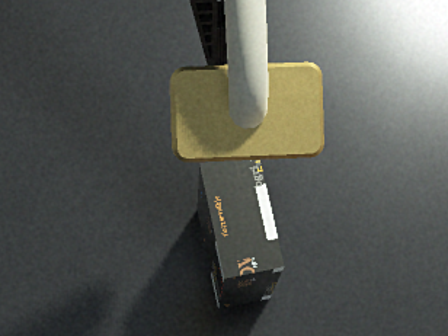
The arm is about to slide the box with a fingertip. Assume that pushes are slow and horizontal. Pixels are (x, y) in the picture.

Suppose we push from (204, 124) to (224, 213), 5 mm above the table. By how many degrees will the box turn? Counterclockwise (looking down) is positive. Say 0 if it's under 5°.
0
